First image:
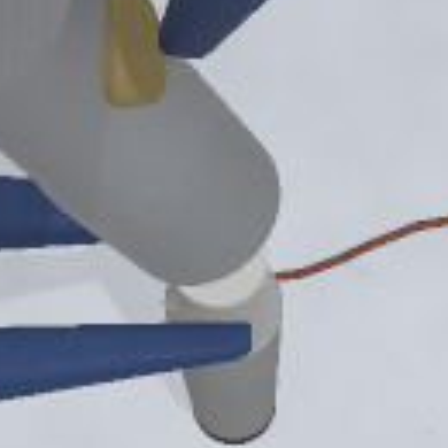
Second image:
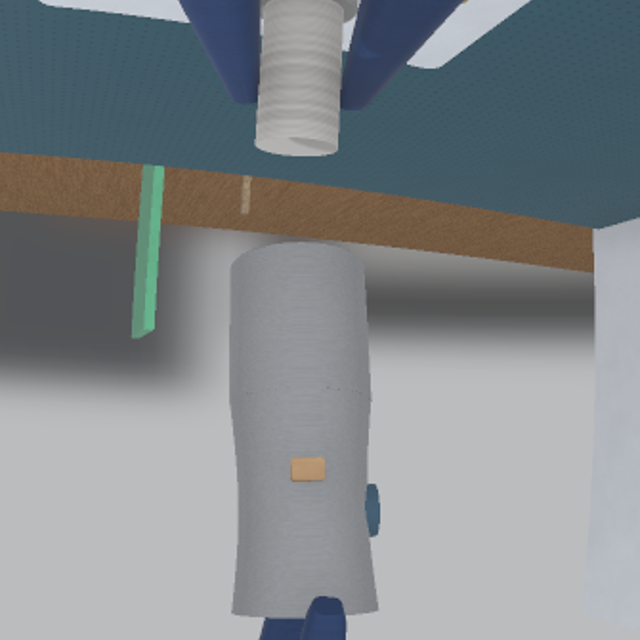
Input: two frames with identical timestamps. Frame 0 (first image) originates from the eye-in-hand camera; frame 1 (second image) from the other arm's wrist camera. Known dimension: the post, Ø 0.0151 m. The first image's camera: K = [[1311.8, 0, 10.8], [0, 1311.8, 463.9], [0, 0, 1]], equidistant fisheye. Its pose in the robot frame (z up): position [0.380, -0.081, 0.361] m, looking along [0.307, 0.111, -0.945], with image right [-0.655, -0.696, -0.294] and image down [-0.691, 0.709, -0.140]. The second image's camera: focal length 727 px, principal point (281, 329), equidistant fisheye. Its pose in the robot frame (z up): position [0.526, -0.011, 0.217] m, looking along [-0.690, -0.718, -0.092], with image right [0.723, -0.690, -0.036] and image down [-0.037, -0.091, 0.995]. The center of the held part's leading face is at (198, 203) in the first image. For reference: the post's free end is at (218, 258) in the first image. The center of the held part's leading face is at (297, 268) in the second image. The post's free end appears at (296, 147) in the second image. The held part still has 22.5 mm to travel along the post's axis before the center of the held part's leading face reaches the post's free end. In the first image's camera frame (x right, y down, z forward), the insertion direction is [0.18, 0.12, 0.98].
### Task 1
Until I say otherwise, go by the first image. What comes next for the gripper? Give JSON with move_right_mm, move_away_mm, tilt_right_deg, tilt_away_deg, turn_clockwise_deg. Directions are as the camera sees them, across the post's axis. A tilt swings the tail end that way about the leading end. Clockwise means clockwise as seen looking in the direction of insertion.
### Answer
{"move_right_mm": 1.8, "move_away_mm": -1.5, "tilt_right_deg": 19, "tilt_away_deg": -6, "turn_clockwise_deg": 0}
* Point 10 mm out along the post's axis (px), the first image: (216, 239)
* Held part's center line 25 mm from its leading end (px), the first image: (118, 130)
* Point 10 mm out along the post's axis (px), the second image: (293, 200)
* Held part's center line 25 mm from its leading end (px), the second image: (300, 407)
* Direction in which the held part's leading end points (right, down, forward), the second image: [-0.02, -0.95, 0.31]
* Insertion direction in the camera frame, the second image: [0.06, -1.00, -0.02]
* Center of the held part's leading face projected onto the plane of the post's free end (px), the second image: (303, 145)
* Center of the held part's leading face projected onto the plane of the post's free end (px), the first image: (205, 250)
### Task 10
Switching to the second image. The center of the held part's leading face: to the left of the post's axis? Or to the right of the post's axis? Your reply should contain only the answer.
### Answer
Right
